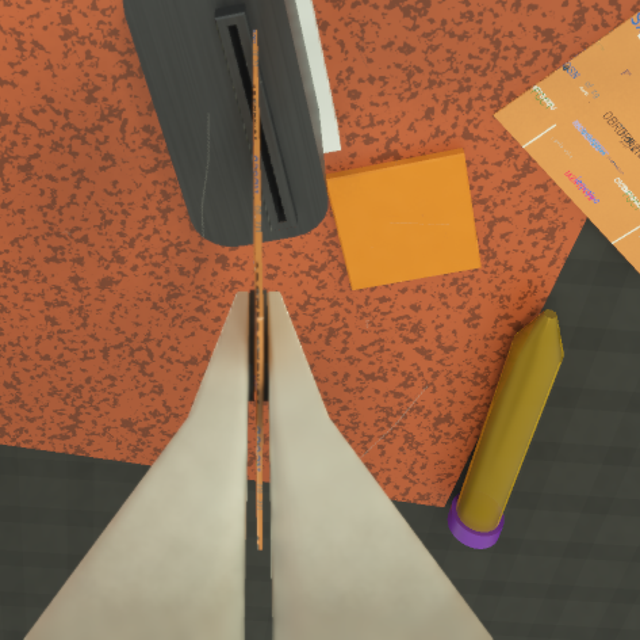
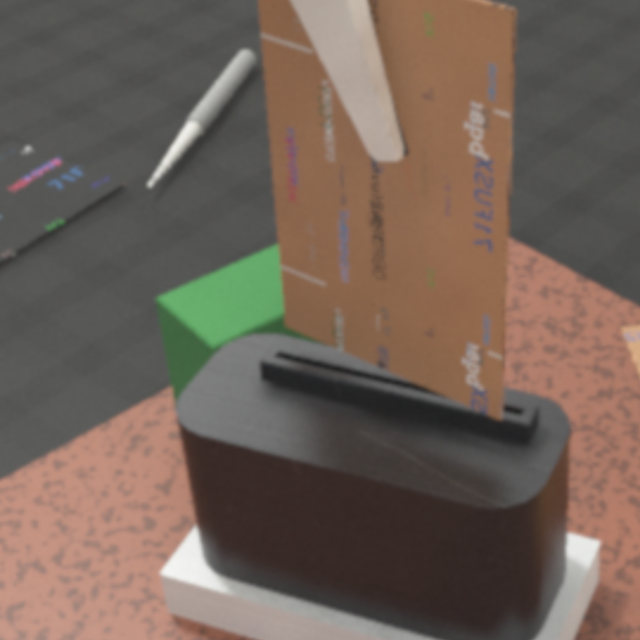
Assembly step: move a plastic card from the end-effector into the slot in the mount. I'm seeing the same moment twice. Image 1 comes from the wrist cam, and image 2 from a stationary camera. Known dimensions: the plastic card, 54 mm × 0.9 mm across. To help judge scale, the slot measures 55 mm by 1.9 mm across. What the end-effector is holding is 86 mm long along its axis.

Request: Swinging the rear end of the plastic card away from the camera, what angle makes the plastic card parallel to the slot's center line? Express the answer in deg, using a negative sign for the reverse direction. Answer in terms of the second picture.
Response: 0
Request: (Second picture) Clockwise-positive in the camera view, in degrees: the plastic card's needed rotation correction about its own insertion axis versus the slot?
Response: -12°
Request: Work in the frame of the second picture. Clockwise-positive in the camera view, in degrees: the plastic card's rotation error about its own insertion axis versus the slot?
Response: 12°
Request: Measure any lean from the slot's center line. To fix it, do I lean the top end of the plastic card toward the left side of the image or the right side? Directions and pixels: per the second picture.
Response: Left side
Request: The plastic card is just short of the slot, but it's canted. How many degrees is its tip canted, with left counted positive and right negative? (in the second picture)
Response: +2°
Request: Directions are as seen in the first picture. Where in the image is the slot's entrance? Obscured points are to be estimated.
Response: (258, 130)
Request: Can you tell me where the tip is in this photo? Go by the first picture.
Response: (255, 134)
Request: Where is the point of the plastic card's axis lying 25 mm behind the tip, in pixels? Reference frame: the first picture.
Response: (256, 201)
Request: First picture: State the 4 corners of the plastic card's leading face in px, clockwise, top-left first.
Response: (252, 35), (257, 35), (257, 221), (253, 221)
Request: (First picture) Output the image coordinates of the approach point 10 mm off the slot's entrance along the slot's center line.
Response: (258, 153)
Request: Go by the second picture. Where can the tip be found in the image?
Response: (389, 370)
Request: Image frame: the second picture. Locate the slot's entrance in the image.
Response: (396, 382)
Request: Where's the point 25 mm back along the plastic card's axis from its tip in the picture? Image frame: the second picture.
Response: (386, 270)
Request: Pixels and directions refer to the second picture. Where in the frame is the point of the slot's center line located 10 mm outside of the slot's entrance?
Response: (393, 343)
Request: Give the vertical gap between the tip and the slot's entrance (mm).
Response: 3.2
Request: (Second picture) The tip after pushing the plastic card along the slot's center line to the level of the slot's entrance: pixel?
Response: (390, 383)
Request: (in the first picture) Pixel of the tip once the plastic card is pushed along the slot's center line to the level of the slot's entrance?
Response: (255, 127)
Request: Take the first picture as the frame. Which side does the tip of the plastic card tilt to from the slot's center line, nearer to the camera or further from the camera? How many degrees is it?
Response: 1 deg nearer
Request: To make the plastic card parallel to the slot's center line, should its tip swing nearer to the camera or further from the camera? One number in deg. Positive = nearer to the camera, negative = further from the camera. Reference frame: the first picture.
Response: -1
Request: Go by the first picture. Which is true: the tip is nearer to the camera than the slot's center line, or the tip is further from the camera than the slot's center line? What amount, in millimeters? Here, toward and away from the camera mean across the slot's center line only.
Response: 0.8 mm nearer
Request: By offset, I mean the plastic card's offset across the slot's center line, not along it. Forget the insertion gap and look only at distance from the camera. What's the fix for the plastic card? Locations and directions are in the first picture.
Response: Move it away from the camera.
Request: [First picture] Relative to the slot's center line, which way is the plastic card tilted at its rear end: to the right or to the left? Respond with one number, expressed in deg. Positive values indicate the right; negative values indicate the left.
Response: 1
